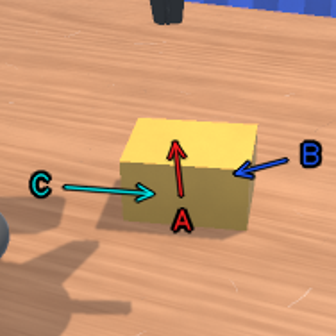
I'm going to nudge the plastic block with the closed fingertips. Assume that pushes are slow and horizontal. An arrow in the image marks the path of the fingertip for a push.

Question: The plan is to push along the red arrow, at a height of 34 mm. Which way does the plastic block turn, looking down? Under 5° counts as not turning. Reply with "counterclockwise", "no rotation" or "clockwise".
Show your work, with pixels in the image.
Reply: The push goes from [181, 195] to [175, 143].
In the image, it goes mostly up.
The center of mass is at [190, 172]. Projected to the push's height, it's at [190, 155].
The push's line passes left of the center of mass.
Pushing up, left of the center of mass, turns it clockwise.
Answer: clockwise
